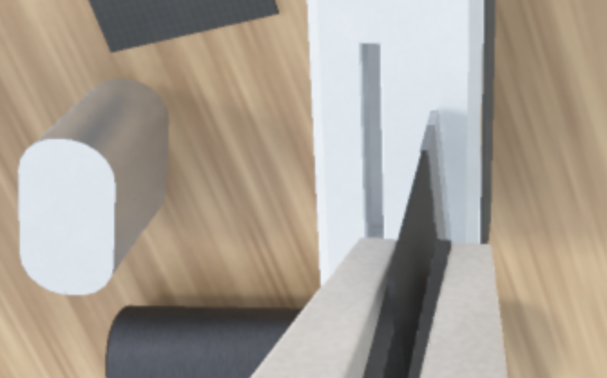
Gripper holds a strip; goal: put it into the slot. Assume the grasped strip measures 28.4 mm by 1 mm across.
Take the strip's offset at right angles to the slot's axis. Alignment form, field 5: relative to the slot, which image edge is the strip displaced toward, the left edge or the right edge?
Right edge

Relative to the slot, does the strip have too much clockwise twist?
No.

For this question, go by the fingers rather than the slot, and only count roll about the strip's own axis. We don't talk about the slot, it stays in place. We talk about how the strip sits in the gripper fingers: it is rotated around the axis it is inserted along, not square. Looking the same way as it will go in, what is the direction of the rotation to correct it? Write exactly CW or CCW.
CW

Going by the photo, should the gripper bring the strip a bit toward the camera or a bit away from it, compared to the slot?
A bit toward the camera, 5.2 mm.

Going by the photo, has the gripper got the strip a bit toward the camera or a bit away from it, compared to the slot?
A bit away from the camera, 5.2 mm.
